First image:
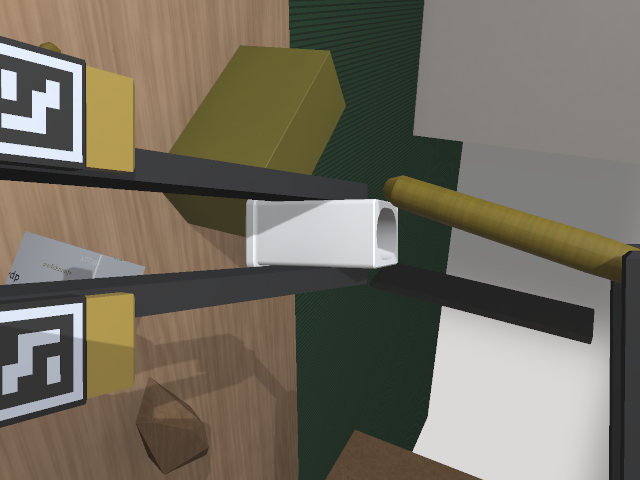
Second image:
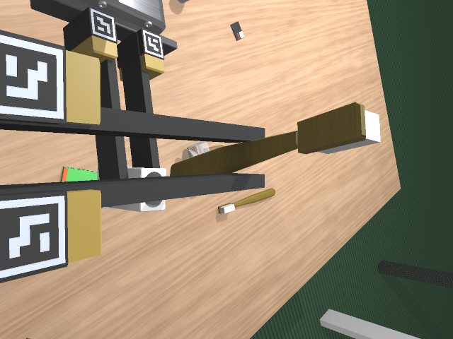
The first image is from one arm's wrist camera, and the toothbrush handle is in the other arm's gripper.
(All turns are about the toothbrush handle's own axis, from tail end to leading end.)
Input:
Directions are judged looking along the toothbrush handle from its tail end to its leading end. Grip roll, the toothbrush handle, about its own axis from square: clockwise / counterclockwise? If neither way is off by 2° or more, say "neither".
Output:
clockwise
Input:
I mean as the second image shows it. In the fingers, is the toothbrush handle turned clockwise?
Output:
yes
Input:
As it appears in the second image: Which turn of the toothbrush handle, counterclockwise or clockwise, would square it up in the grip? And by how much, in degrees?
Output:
7.5° counterclockwise
